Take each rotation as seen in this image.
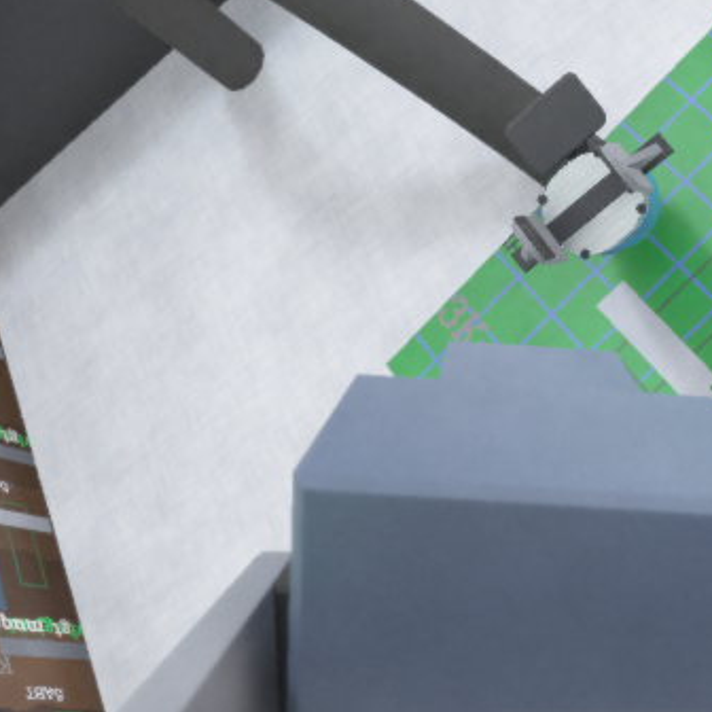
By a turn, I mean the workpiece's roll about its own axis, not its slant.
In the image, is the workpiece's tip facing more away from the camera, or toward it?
Away
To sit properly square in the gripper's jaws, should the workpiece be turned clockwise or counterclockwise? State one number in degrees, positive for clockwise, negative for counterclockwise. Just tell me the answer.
-4.1
